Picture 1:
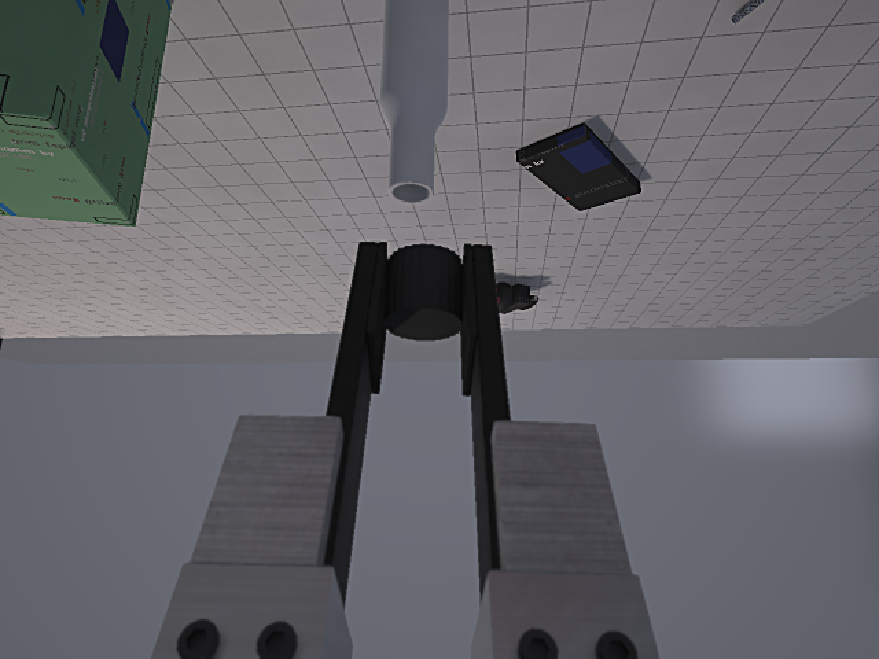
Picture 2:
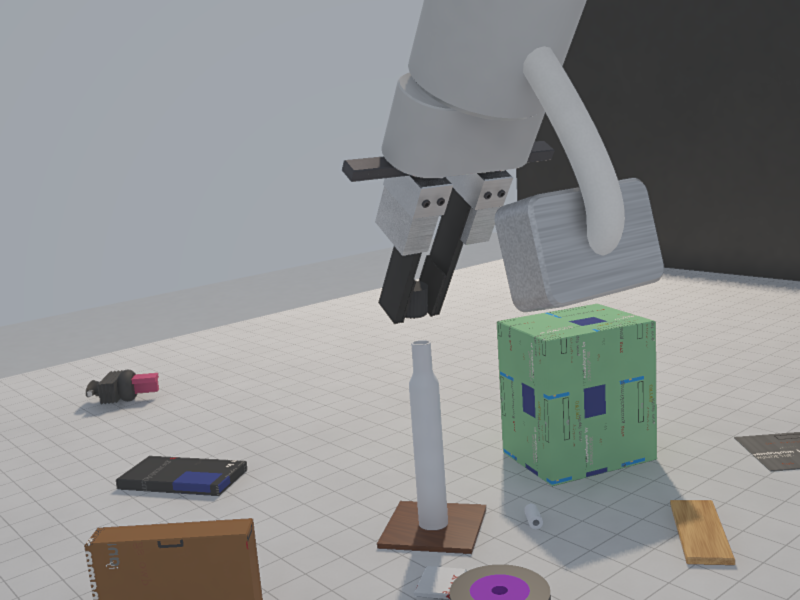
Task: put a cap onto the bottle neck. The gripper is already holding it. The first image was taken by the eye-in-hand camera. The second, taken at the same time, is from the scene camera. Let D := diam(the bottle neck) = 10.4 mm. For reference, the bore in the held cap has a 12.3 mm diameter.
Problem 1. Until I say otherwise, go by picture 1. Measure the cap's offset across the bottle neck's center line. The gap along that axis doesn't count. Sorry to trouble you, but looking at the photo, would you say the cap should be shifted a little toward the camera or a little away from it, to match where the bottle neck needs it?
toward
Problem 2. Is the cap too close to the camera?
No.
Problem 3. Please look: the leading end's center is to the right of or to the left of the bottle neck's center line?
right
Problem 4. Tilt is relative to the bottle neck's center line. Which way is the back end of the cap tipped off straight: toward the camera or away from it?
The back end is tipped toward the camera.
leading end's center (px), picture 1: (425, 264)
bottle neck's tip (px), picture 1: (411, 193)
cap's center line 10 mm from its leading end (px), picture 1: (423, 304)
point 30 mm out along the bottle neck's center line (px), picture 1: (407, 321)
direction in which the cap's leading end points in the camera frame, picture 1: [0.02, -0.91, 0.42]
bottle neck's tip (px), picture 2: (420, 342)
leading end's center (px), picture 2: (411, 312)
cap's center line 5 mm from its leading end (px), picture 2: (411, 303)
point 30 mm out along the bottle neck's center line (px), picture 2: (417, 286)
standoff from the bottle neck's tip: 16 mm
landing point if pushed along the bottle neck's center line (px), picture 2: (413, 343)
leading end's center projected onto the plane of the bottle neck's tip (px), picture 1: (426, 197)
